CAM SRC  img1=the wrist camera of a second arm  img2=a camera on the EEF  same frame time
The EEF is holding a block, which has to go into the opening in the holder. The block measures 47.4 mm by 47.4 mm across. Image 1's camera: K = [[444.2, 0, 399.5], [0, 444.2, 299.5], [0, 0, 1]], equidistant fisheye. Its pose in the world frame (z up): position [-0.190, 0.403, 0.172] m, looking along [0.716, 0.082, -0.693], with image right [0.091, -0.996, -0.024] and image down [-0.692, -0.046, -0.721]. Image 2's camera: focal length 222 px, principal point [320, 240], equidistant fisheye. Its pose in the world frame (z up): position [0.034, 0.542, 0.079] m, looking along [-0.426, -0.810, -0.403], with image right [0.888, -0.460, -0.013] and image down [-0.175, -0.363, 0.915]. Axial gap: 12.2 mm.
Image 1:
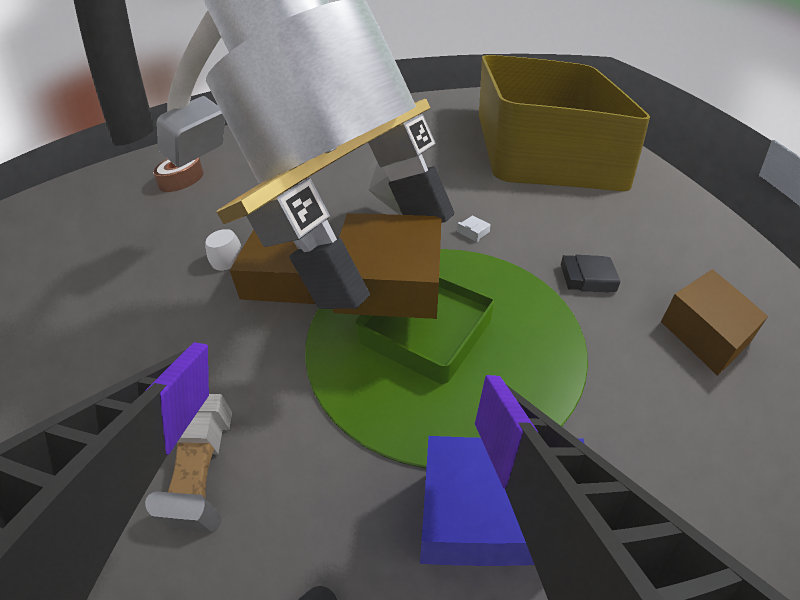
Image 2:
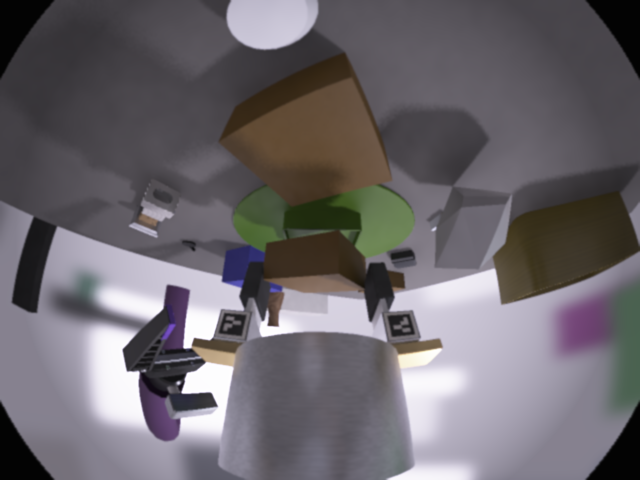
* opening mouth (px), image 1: [426, 310]
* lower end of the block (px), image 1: [390, 280]
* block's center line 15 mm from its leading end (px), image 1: [388, 256]
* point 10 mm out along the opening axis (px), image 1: [427, 295]
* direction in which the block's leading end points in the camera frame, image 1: [0.02, 0.70, 0.72]
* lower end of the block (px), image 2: [318, 250]
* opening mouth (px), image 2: [321, 245]
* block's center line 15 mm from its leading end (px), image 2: [317, 273]
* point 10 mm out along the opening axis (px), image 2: [321, 257]
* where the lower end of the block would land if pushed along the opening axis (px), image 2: [319, 233]
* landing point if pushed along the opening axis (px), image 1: [391, 298]

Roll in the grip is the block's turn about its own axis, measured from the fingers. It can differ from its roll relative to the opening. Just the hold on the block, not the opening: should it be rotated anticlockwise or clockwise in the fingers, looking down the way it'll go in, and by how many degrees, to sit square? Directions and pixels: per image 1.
Clockwise, 28°

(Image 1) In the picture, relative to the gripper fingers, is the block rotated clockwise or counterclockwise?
It's rotated counterclockwise.

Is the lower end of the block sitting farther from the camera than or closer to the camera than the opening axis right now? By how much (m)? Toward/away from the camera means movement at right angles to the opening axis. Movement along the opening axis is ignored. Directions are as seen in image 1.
0.009 m farther

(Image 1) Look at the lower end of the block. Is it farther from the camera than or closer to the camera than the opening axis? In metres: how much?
0.009 m farther

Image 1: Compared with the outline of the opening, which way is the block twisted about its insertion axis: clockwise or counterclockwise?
It's twisted counterclockwise.

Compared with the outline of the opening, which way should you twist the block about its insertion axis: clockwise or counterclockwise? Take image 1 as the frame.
Twist it clockwise.

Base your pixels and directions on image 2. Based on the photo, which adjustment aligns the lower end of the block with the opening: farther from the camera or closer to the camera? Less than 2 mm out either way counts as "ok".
farther

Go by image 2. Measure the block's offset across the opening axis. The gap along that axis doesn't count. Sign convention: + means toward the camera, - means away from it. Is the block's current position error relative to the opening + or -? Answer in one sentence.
The error is +.
